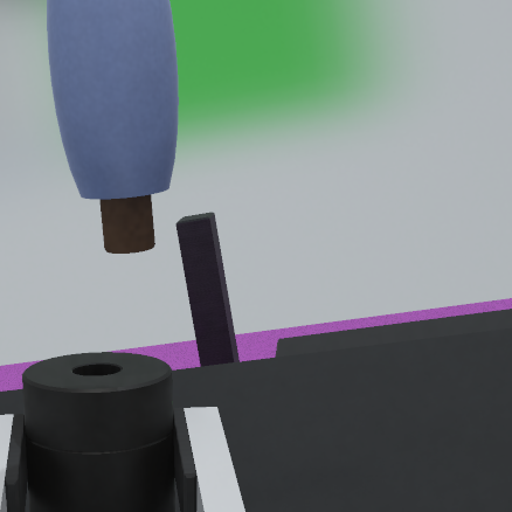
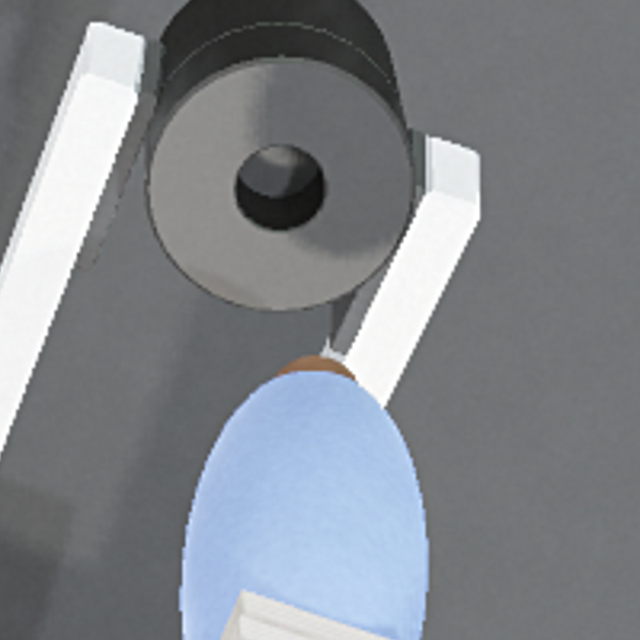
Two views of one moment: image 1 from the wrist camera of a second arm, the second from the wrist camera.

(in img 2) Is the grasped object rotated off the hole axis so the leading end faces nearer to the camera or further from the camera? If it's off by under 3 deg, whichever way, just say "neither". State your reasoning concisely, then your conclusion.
If it were straight, the grasped object would be seen about 26° from end-on
It's seen about 28° from end-on
Its tail end leans 28 - 26 = 2° further from the camera, so its leading end points nearer to the camera
Answer: neither

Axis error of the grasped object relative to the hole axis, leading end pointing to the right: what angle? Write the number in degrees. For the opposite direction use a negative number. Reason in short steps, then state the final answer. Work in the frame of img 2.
Leading end at [316, 394]
30 mm back along its center line: [302, 612]
If it were straight, that would be at [337, 599]
The difference has a component of 36.2 px to the left
At about 15.78 px/mm, that's 36.2 / 15.78 = 2.3 mm
Its tail end leans asin(2.3 / 30) = 4° that way, so its leading end points to the right
Answer: +4

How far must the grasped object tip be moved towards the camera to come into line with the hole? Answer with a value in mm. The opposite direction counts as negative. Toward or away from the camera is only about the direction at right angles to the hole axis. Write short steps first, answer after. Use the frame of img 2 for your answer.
Img 2: leading end at [316, 394], hole at [280, 189]
Img 1: leading end at [130, 248], hole at [96, 369]
Let g be the gap along the axis, d the offset away from img 2's camera, and s the offset to the right in img 2
s ≈ 1.2 mm
In img 2 it looks 15.1 mm out along the axis: 0.36 g + 0.93 d - 0.01 s = 15.1
In img 1 it looks 15.5 mm out along the axis: 0.97 g - 0.23 d + 0.11 s = 15.5
Solving: g = 18.0 mm, d = 9.3 mm
Answer: +9.3
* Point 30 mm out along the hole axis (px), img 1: [88, 156]
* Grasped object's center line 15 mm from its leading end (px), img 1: [119, 133]
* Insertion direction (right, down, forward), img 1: [0.04, 0.98, 0.17]
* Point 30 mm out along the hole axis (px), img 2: [295, 350]
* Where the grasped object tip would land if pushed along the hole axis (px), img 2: [305, 295]
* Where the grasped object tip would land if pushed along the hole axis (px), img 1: [134, 382]
